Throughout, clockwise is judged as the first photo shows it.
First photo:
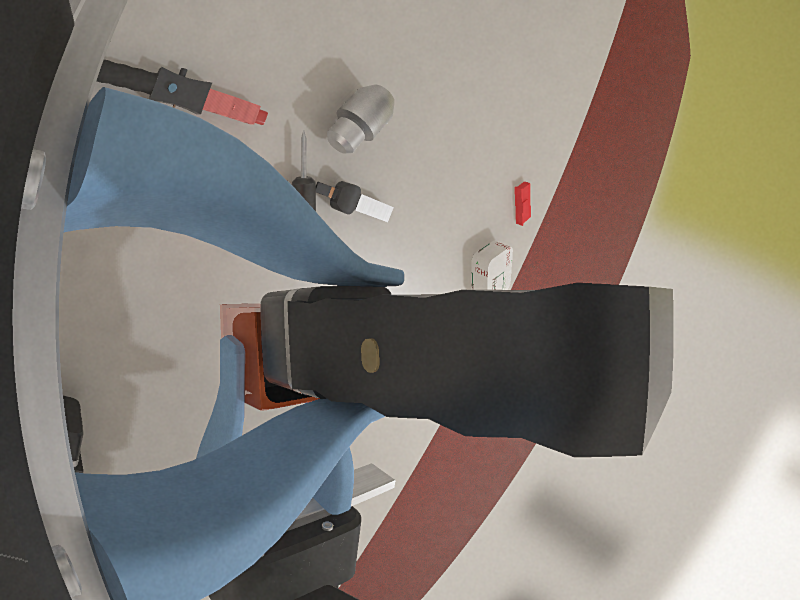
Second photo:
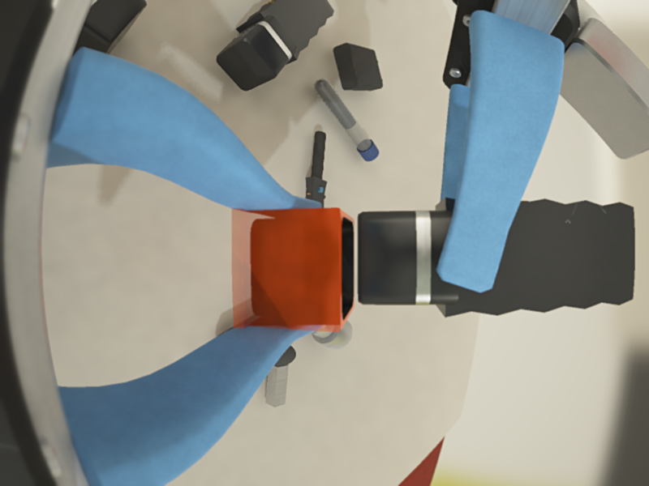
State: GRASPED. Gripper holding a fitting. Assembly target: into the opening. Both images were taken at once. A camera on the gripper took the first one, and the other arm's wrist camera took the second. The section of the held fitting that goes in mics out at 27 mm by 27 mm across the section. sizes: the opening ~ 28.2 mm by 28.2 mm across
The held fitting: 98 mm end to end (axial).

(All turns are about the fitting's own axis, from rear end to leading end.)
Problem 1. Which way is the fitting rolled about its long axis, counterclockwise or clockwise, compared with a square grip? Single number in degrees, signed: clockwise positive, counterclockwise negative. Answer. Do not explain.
-2
